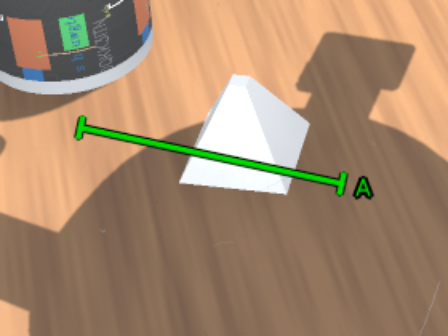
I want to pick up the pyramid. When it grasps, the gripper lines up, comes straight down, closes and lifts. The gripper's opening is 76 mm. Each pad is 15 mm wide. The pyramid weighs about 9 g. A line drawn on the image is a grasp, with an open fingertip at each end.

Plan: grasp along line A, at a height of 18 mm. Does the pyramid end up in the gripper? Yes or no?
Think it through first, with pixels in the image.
Open fingertips: (80, 127) and (341, 183)
Way in: clear.
Between the pads: nothing. They close 8 mm to the side of it.
Answer: No
